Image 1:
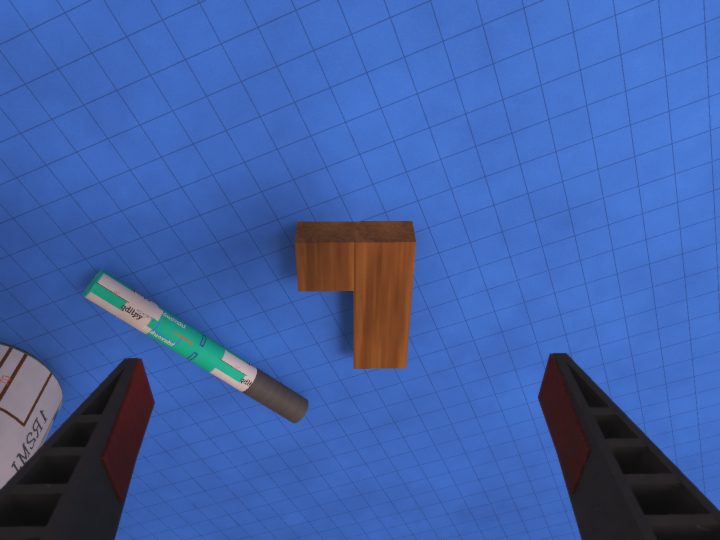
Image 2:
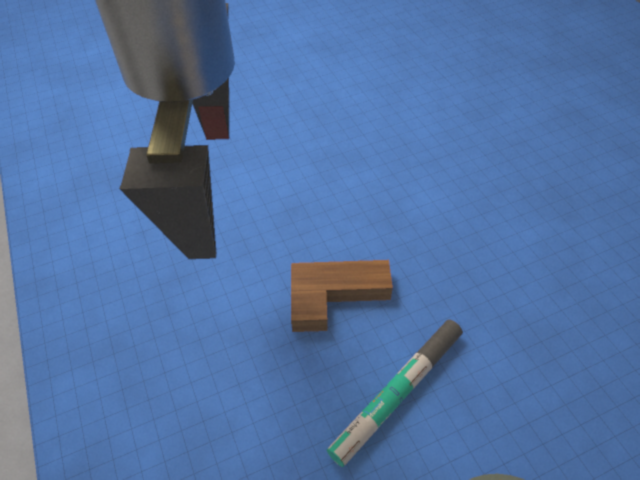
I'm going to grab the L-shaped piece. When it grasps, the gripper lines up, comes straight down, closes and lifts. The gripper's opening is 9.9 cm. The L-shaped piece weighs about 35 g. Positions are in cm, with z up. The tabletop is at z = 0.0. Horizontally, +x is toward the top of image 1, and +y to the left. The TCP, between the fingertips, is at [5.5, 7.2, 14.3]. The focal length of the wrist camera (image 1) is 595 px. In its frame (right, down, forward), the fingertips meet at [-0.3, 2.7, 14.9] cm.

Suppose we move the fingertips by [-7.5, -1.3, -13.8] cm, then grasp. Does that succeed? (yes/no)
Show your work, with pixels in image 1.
Open fingertips: [276, 279] and [469, 277]
Their height above the table: 0.5 cm
Way in: clear.
The fingers overlap it by 1.3 cm from their tips.
Width at the pads: 5.5 cm
Once gripped, the pads press on it head-on.
Weight: about 35 g
Center of mass: [368, 288], 0.8 cm horizontally from the middle of where it's gripped
The pads can hold that.
Answer: yes

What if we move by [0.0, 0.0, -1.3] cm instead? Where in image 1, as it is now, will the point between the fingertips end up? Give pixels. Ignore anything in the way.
[347, 341]

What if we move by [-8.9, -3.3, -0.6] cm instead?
[445, 539]
